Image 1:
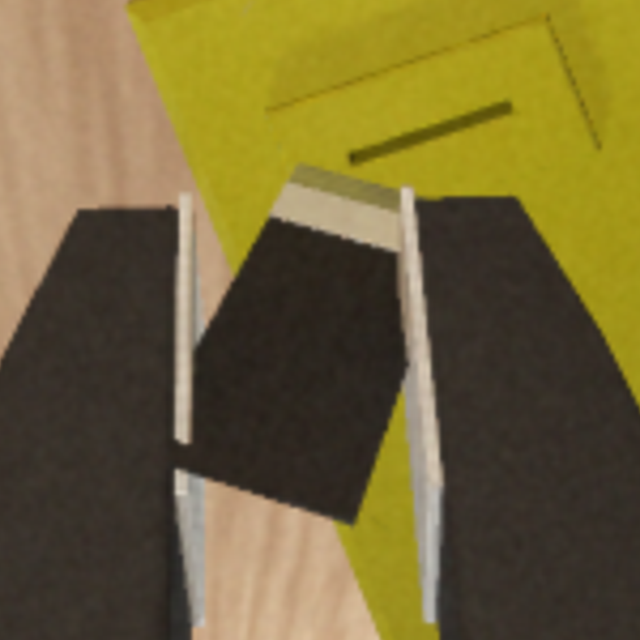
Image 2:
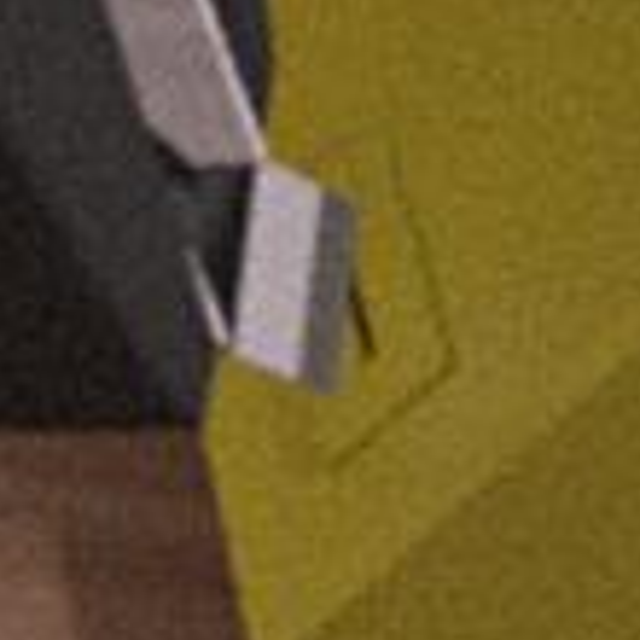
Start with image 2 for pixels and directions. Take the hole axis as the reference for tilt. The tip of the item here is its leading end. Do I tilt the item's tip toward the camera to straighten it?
Yes.
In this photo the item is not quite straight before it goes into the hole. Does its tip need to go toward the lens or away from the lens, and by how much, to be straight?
Toward the lens, 7°
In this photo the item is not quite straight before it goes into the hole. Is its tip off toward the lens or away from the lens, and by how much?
Away from the lens, 7°
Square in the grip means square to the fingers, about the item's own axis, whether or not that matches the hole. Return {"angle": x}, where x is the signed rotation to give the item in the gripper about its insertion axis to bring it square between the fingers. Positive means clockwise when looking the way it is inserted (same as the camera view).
{"angle": -12}
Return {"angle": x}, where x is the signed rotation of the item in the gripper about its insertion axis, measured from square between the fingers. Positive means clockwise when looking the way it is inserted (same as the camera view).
{"angle": 12}
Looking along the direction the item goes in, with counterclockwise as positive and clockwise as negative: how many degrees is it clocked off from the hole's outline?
-32°
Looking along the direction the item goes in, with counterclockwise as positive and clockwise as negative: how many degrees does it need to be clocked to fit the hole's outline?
32°
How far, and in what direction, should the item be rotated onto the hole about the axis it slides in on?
32 degrees counterclockwise
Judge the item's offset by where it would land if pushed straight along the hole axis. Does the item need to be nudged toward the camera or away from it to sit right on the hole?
Away from it
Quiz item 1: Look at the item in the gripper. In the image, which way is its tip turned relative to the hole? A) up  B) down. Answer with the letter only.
A
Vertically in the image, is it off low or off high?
Low
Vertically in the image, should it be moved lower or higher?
Higher
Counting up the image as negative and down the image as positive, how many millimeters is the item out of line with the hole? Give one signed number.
+1.1 mm
